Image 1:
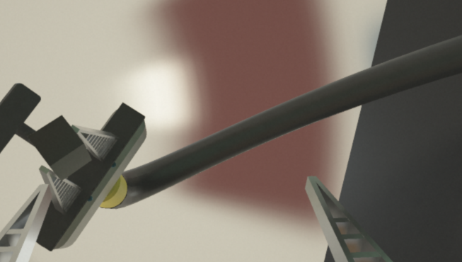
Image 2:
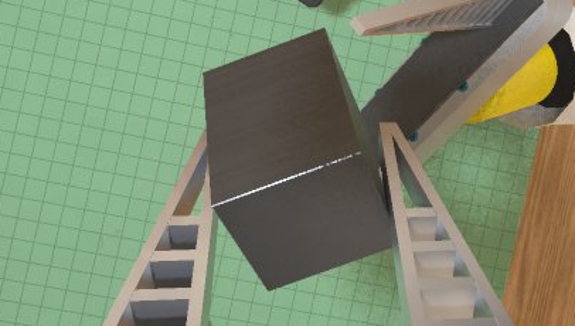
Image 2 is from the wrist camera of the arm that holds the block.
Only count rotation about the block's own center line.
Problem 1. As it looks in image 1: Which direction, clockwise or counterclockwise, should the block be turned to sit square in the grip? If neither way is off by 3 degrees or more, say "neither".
Counterclockwise

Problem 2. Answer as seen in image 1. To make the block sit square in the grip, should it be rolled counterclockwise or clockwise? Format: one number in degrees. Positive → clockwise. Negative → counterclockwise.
-18

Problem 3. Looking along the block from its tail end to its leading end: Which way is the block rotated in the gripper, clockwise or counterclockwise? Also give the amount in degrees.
Counterclockwise, 18 degrees

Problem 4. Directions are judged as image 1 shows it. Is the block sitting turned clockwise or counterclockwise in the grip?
Clockwise
